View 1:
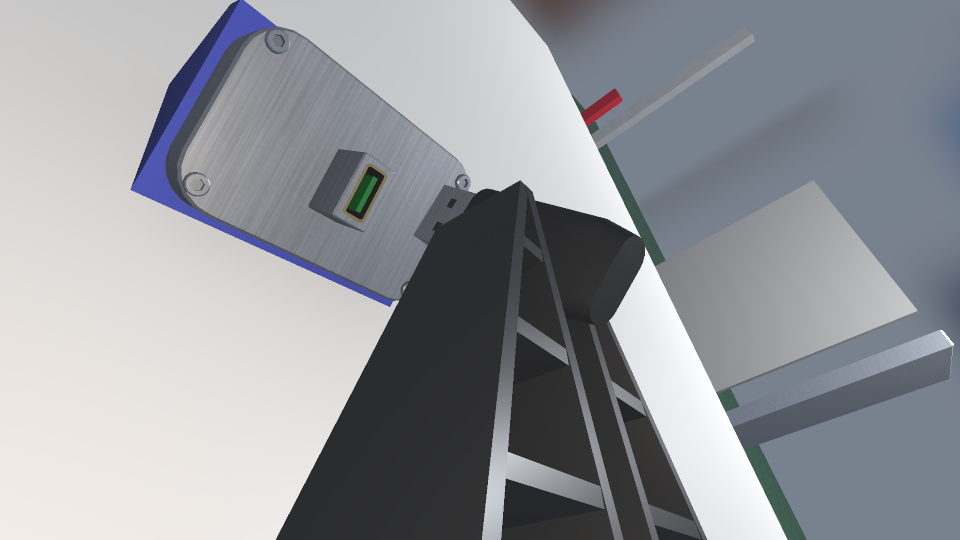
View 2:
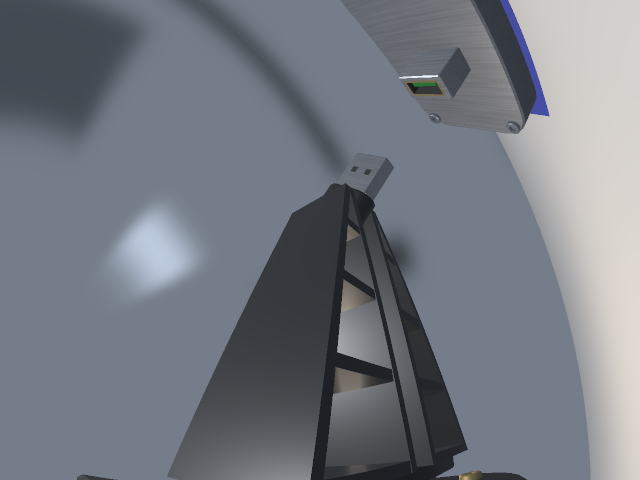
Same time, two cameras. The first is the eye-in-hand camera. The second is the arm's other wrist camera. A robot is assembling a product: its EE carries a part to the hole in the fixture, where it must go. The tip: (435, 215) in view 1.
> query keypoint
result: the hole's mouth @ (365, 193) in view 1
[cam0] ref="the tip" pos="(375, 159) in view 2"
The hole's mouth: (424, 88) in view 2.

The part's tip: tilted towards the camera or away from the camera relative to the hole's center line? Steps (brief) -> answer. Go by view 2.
If it were straight, the part would be seen about 71° from end-on
It's seen about 68° from end-on
Its rear end leans 71 - 68 = 3° towards the camera, so its tip points away from the camera
So: away
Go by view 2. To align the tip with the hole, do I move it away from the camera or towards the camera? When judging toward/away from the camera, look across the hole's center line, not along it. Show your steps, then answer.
View 2: tip at (375, 159), hole at (424, 88)
View 1: tip at (435, 215), hole at (365, 193)
Let g be the gap along the axis, d the offset away from view 2's camera, and s the offset to the right in view 2
s ≈ 0.1 mm
In view 2 it looks 24.4 mm out along the axis: 0.83 g + 0.56 d = 24.4
In view 1 it looks 0.8 mm across the axis (down is positive): -0.93 d + 0.36 s = 0.8
Solving: g = 30.0 mm, d = -0.8 mm
So: away
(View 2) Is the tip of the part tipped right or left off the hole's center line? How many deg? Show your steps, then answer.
Tip at (375, 159)
10 mm back along its center line: (356, 187)
If it were straight, that would be at (355, 187)
The difference has a component of 0.9 px right
At about 3.64 px/mm, that's 0.9 / 3.64 = 0.2 mm
Its rear end leans asin(0.2 / 10) = 1° that way, so its tip points left
So: left, 1 deg
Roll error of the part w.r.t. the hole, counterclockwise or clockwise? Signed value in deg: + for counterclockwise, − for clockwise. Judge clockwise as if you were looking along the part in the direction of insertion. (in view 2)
-4
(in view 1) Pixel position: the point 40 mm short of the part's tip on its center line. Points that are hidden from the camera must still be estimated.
(589, 270)
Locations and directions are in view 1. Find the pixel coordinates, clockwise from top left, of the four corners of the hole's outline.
(369, 165), (384, 176), (361, 220), (345, 211)
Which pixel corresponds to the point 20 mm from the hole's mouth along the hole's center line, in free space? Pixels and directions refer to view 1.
(409, 204)
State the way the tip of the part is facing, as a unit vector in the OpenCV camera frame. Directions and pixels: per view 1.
[-0.62, -0.28, 0.74]
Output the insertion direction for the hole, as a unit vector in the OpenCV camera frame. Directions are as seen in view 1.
[-0.64, -0.23, 0.74]
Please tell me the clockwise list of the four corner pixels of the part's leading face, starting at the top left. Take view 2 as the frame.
(357, 152), (387, 157), (394, 167), (364, 161)
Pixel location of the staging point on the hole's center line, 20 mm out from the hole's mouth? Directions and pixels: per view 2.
(392, 133)
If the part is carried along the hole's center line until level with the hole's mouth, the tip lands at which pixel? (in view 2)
(425, 87)
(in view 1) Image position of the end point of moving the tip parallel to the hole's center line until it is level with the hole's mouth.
(365, 196)
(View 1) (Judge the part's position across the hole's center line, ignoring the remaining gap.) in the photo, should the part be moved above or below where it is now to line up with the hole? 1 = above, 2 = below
1
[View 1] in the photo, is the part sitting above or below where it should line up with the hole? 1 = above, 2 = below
2
